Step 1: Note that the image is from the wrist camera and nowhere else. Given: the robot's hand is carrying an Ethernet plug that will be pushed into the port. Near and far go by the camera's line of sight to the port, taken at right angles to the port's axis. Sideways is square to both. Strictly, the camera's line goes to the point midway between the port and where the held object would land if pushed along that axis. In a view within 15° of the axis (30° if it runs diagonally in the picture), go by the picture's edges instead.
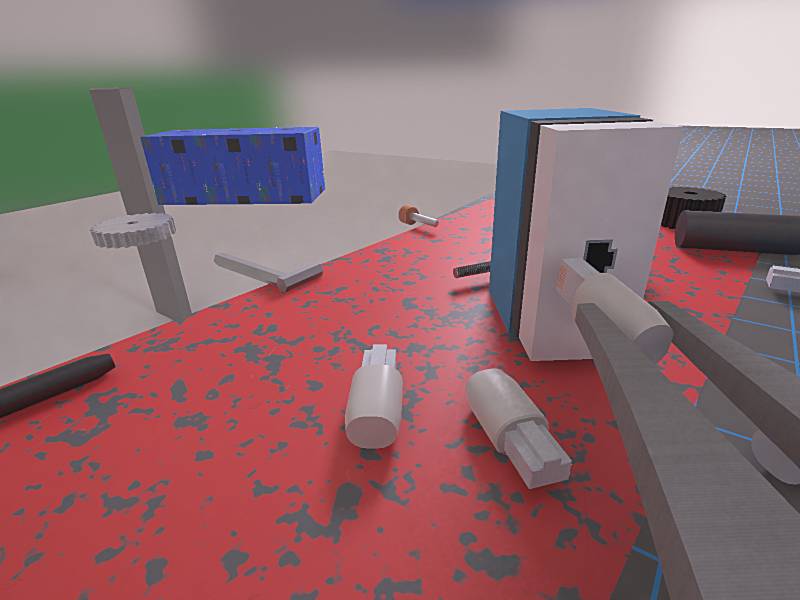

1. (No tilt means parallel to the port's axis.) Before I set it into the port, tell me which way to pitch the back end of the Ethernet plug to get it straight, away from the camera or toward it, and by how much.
Toward the camera by 13°
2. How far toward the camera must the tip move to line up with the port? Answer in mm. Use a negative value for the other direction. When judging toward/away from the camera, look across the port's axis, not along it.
-5
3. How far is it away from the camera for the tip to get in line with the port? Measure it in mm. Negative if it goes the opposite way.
+5
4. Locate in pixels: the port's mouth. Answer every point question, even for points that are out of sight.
(596, 259)
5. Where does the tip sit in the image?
(567, 273)
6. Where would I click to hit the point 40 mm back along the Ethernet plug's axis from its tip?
(648, 347)
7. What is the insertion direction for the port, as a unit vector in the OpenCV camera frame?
[-0.02, -0.44, 0.90]
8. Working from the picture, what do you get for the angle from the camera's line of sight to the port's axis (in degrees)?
32°
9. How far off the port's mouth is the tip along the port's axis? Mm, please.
3 mm
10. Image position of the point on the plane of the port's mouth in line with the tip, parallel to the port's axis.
(564, 269)
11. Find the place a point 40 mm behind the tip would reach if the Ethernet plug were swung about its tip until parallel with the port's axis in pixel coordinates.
(623, 334)
